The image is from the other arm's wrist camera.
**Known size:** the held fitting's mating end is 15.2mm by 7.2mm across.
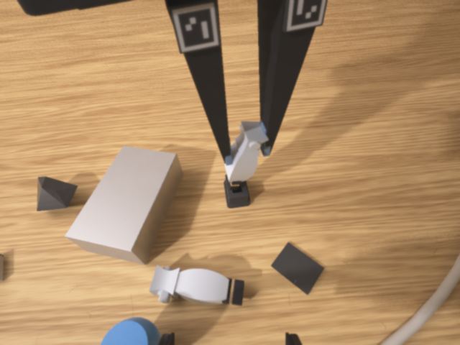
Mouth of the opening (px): (236, 184)
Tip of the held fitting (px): (231, 183)
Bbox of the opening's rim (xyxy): [229, 175, 243, 193]
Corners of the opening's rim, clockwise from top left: (229, 177), (240, 175), (243, 192), (232, 193)
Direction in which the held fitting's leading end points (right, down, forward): [-0.25, 0.60, 0.76]
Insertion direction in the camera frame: [0.04, 0.60, 0.80]
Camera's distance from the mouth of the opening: 22.2 cm
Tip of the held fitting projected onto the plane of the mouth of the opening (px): (231, 185)
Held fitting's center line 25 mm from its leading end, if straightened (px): (229, 165)
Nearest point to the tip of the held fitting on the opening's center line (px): (236, 182)
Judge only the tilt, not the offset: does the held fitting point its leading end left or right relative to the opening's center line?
Left
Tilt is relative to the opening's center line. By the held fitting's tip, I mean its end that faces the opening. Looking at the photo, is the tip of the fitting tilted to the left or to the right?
To the left.
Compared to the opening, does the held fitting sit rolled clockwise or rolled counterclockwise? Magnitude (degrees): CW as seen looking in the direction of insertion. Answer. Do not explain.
6° counterclockwise
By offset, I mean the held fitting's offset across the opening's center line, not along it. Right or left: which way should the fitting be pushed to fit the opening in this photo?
It should be pushed to the right.
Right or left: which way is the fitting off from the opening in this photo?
It's off to the left.
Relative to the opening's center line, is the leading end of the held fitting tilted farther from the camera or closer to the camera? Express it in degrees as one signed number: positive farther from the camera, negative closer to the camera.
-1
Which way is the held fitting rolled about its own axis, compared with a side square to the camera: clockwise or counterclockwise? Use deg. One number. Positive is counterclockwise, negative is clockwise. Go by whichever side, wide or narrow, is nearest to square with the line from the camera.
33
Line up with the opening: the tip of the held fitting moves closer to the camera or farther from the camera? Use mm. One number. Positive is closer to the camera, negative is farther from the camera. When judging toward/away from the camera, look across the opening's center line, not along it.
-0.5
